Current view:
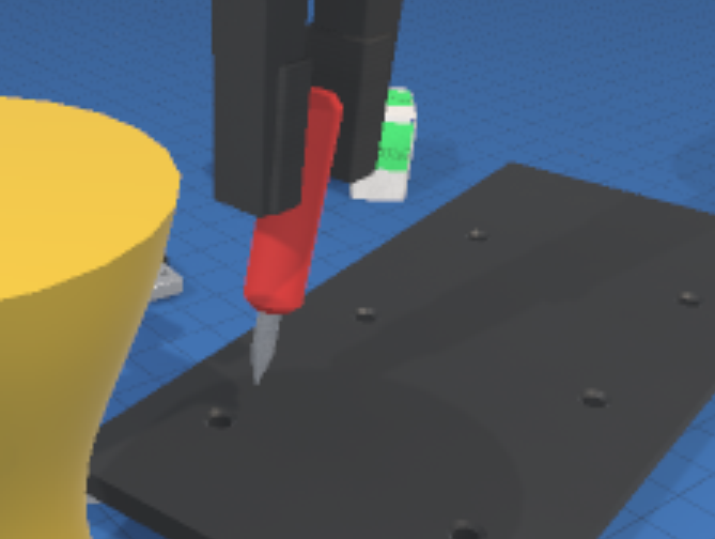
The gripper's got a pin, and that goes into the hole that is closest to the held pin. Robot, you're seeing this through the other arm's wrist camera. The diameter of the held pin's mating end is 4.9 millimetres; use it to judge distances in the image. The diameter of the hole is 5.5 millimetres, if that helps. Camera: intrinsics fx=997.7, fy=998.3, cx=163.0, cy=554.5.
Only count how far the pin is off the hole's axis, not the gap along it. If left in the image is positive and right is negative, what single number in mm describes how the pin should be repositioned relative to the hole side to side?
+8 mm

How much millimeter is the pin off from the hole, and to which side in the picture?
8 mm to the right

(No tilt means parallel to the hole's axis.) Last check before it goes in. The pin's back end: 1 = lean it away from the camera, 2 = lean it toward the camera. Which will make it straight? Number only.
2

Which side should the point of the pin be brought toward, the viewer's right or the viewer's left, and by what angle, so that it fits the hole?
The viewer's right, 7°
